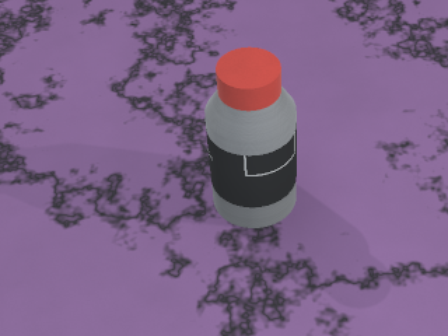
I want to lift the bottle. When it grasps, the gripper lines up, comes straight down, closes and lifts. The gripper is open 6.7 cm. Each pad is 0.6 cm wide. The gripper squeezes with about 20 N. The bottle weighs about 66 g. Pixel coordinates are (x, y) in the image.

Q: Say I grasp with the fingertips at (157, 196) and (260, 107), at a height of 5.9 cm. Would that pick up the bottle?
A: No
